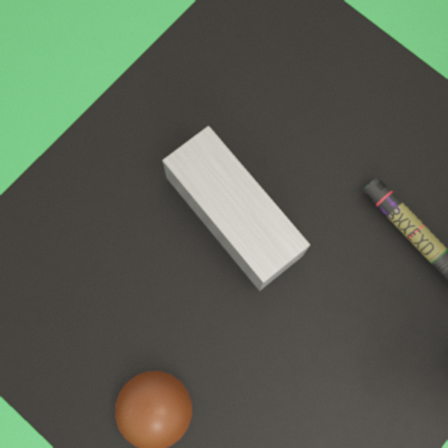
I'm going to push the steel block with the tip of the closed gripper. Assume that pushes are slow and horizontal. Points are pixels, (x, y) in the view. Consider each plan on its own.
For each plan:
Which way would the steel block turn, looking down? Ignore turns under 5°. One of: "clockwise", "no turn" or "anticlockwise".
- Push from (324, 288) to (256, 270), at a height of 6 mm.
clockwise
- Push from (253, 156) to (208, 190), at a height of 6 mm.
anticlockwise
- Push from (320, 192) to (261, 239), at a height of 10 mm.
clockwise
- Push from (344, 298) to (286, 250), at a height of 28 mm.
no turn
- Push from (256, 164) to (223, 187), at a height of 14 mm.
anticlockwise
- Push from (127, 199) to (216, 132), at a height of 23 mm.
clockwise
